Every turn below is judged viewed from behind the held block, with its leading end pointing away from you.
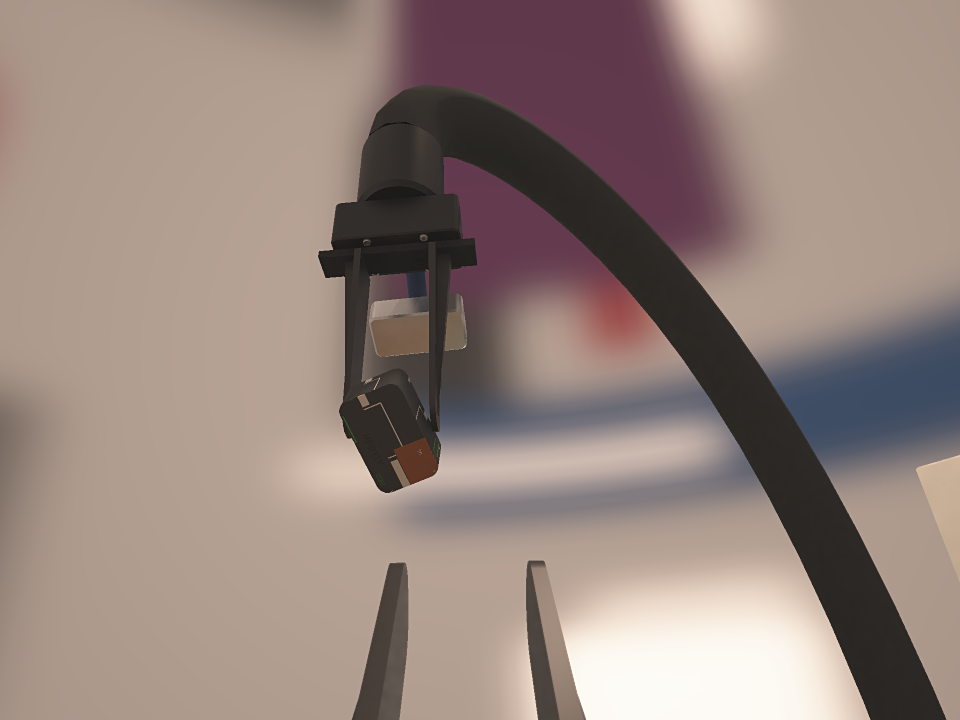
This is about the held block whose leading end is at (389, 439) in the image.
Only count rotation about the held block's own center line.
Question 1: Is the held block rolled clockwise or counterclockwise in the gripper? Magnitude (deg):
19° clockwise
